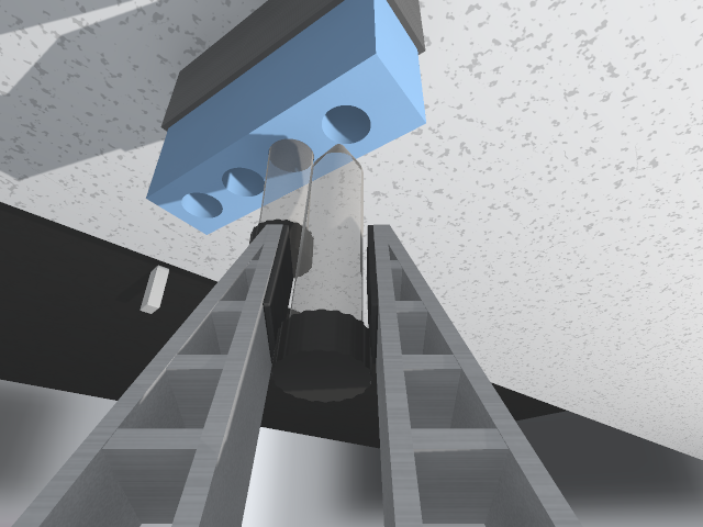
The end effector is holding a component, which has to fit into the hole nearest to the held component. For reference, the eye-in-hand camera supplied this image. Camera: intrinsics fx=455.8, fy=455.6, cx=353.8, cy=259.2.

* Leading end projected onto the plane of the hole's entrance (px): (339, 125)

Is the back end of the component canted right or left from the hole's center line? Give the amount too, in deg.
Left, 1°

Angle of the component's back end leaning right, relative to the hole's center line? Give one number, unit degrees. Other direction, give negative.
-1
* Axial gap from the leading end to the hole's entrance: 12.1 mm
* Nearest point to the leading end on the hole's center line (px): (345, 149)
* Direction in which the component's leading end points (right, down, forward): [0.02, -0.71, 0.70]
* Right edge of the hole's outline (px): (370, 126)

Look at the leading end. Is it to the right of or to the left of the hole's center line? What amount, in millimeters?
Left, 2.3 mm

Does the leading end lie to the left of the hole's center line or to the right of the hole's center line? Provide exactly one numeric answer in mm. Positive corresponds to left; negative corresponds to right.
2.3
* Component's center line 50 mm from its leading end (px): (331, 251)

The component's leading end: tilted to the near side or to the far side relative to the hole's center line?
Far side

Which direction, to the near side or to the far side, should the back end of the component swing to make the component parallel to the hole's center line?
Far side
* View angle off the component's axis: 32°
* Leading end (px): (339, 149)
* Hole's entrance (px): (346, 125)
